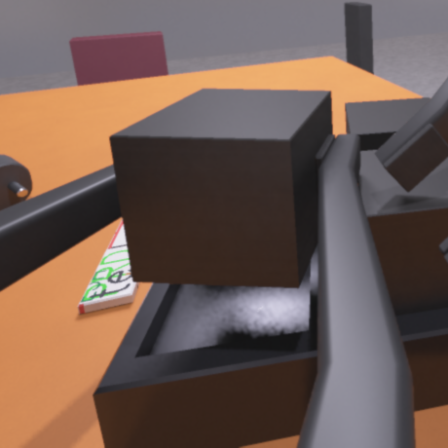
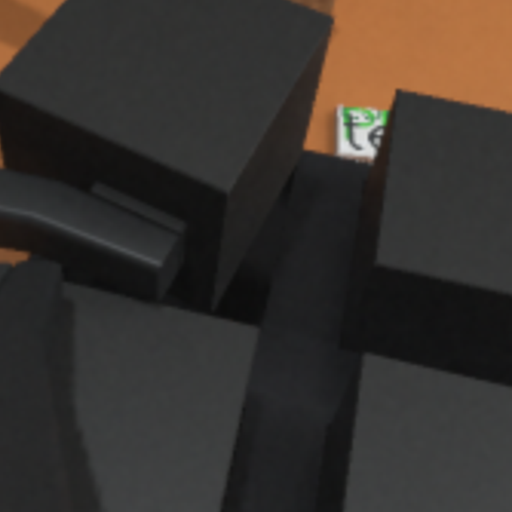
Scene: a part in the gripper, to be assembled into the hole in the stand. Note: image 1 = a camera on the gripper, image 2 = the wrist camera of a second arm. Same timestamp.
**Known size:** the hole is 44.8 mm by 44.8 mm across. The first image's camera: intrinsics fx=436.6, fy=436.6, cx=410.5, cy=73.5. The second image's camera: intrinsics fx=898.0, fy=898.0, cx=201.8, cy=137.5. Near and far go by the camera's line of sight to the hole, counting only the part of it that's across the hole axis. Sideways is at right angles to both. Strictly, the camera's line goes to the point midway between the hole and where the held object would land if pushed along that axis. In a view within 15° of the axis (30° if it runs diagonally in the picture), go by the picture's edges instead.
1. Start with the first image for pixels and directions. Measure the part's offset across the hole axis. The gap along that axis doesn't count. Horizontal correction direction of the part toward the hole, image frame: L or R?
L

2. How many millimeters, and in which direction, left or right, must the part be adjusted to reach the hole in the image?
4.6 mm, left

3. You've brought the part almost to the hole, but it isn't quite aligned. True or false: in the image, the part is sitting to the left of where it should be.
False

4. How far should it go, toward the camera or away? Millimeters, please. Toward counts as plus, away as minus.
-4.6 mm

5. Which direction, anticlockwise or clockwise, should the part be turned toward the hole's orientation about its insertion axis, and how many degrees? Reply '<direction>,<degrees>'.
anticlockwise,14

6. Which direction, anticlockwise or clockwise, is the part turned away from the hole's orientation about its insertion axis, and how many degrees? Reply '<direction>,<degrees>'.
clockwise,14
